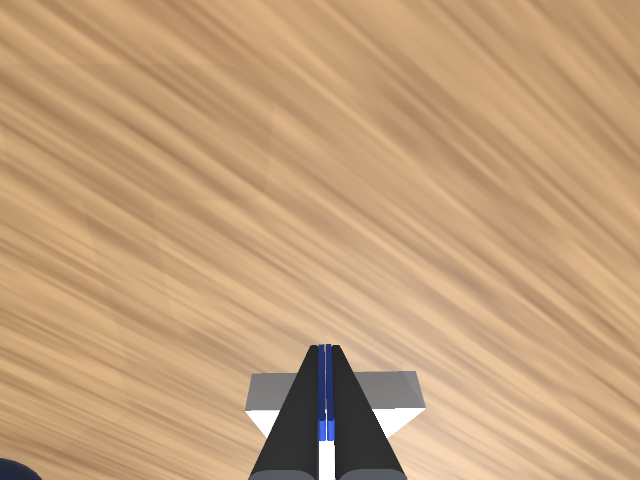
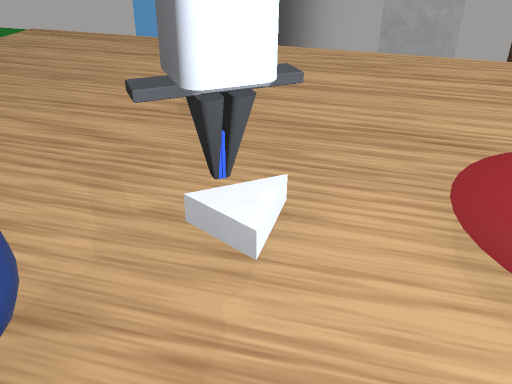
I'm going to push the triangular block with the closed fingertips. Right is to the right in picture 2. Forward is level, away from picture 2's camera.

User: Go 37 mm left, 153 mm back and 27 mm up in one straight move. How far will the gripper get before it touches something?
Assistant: About 19 mm
